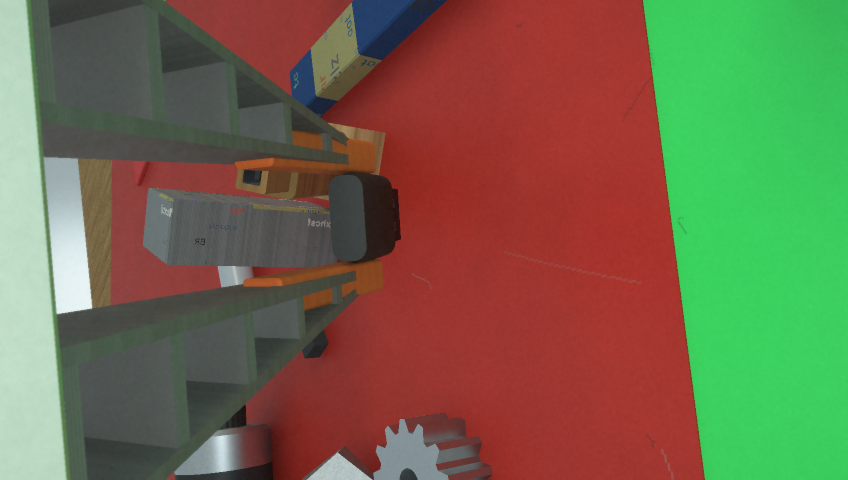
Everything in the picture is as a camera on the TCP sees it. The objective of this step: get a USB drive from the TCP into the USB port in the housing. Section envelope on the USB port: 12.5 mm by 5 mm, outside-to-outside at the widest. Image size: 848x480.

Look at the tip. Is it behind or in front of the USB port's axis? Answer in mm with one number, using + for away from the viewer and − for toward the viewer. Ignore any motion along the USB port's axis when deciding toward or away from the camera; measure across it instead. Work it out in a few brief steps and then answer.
Tip at (390,214), USB port at (254,159)
Gap along the axis ≈ 2.0 mm
Pushed straight in, it lands at (392,214)
Its miss has a component of 133.1 px toward the viewer
Scale that way ≈ 3.81 px/mm
Offset = 133.1 / 3.81 = 34.9 mm
Final answer: -34.9
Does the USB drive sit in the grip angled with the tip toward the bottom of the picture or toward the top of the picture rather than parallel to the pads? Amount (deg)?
0 degrees
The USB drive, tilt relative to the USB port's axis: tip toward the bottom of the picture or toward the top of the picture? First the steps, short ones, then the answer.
Tip at (390,214)
30 mm back along its center line: (356,217)
If it were straight, that would be at (343,226)
The difference has a component of 7.7 px toward the top of the picture
At about 5.25 px/mm, that's 7.7 / 5.25 = 1.5 mm
Its tail end leans asin(1.5 / 30) = 3° that way, so its tip points toward the bottom of the picture
Final answer: down
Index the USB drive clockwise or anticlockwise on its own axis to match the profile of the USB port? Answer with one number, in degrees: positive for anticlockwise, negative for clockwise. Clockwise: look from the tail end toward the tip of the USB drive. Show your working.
Across its tip, its midline runs from (388,189) to (391,240)
Matched to the USB port, that would run from (394,189) to (385,239)
So it's rolled about 14° anticlockwise
Final answer: -14
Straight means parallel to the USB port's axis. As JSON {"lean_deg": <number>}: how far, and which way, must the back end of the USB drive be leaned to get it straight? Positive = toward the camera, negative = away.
{"lean_deg": -5}
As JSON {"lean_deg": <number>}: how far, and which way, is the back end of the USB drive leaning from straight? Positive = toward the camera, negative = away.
{"lean_deg": 5}
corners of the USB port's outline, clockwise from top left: (248,133), (266,136), (260,186), (242,182)
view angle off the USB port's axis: 29 degrees
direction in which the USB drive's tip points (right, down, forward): [0.17, -0.05, 0.98]
